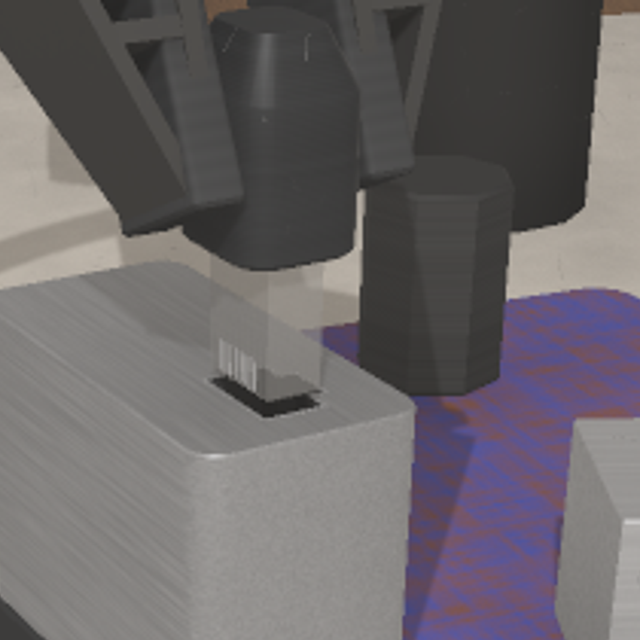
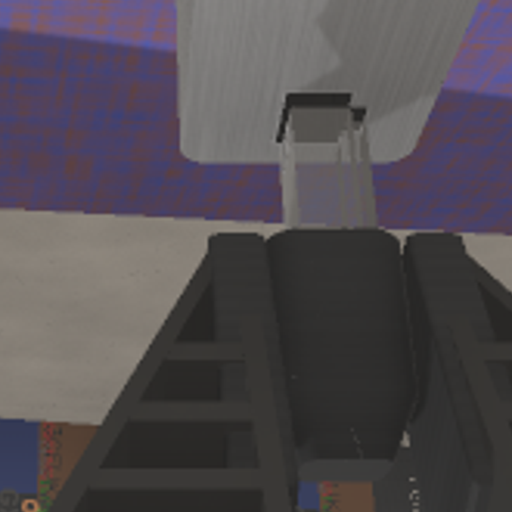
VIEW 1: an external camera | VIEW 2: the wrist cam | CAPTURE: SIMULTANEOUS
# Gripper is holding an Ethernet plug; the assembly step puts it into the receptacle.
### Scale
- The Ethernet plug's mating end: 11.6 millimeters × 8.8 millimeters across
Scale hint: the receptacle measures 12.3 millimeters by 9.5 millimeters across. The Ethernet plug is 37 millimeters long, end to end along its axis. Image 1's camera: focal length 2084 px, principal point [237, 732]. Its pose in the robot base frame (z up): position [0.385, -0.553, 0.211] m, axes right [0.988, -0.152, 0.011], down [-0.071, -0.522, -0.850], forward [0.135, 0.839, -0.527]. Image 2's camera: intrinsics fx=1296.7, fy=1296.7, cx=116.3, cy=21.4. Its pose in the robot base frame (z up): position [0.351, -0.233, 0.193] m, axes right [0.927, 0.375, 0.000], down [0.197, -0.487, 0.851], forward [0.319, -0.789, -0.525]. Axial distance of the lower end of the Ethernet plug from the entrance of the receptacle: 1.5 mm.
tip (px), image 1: [264, 379]
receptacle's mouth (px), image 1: [264, 392]
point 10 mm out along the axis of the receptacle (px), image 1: [265, 303]
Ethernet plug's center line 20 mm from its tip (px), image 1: [267, 195]
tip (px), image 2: [313, 130]
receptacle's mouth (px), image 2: [312, 118]
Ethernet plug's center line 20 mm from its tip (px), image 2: [328, 300]
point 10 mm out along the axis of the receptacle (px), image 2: [319, 199]
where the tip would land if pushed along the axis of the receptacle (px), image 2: [312, 118]
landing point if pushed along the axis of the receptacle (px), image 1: [264, 392]
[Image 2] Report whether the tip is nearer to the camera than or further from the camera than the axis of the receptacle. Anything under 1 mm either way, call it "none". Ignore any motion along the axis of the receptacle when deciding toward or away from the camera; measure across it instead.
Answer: none
